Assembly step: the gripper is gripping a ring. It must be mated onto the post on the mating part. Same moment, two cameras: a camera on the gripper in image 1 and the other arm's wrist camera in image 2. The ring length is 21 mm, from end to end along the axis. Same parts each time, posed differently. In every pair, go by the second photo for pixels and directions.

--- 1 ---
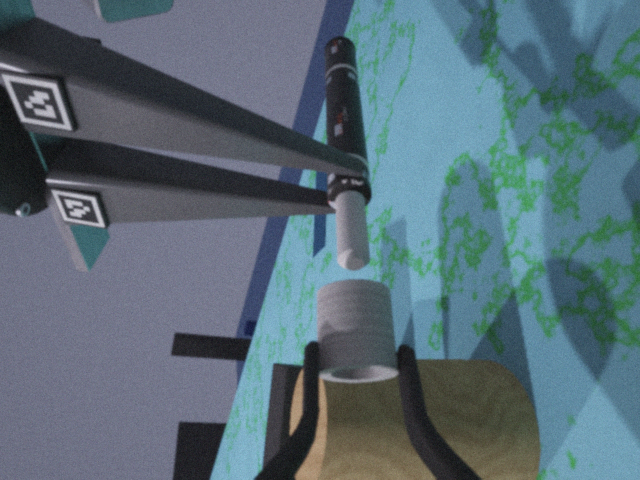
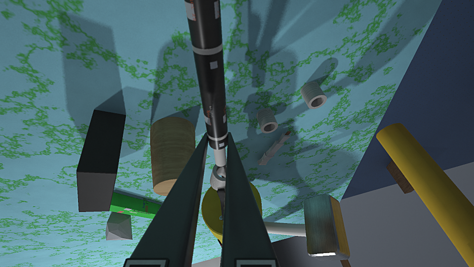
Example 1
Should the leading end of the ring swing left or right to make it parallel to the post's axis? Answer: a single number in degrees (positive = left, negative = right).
12.6
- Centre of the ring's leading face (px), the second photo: x=223, y=170
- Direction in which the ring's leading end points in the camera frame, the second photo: [0.22, -0.61, -0.76]

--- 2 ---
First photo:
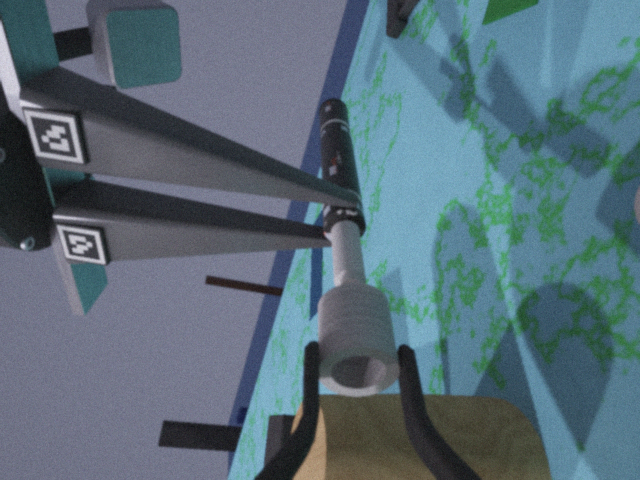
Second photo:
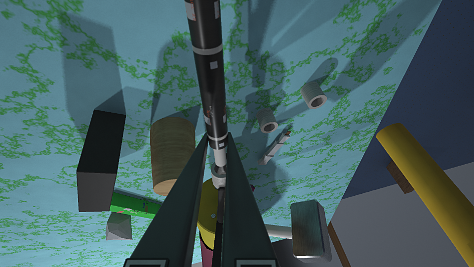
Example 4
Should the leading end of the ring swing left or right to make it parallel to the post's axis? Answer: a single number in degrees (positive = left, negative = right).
0.8
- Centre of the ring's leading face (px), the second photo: x=221, y=168
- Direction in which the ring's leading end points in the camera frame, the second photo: [0.01, -0.67, -0.74]
